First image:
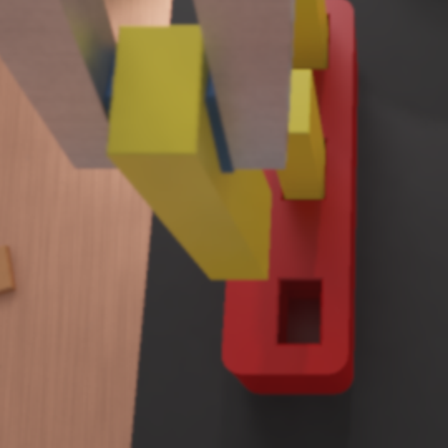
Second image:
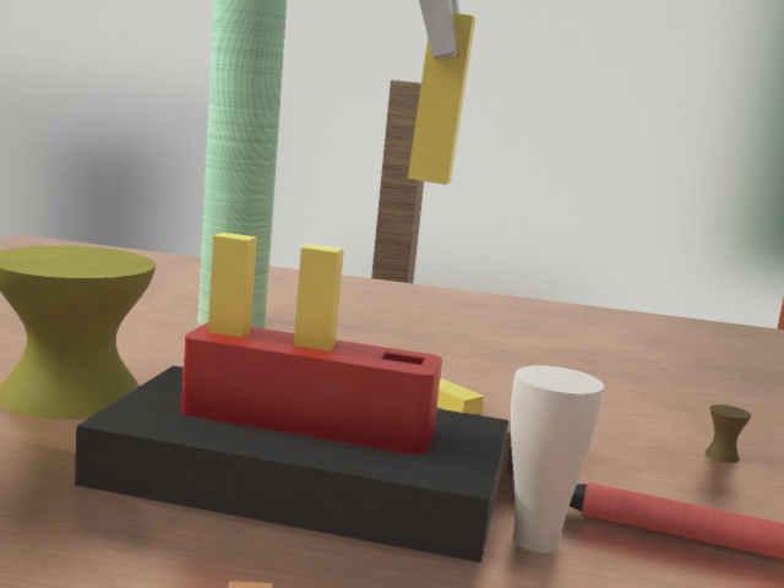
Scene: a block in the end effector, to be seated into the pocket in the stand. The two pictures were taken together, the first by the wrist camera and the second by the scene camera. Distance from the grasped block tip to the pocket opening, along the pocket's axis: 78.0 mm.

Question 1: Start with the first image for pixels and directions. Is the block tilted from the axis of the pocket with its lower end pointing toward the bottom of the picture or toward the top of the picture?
Up
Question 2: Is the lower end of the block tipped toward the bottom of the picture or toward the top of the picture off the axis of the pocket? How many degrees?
Up, 2.3 deg
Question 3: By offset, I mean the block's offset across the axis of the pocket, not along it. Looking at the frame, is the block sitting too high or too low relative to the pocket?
Too low
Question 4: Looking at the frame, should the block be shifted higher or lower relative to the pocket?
Higher
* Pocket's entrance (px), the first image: (299, 311)
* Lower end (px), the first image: (241, 236)
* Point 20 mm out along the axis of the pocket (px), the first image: (292, 292)
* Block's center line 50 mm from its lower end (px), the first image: (185, 139)
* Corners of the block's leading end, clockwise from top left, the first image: (216, 193), (271, 193), (268, 280), (211, 280)
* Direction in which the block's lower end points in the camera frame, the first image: [0.00, 0.31, 0.95]
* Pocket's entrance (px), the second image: (402, 358)
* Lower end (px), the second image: (429, 180)
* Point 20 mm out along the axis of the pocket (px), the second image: (407, 313)
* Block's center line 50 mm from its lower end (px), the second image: (447, 56)
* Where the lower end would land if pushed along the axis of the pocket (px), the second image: (409, 361)
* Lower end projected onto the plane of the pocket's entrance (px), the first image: (286, 325)
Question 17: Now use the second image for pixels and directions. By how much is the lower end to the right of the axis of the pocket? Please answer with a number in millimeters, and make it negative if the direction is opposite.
3.2
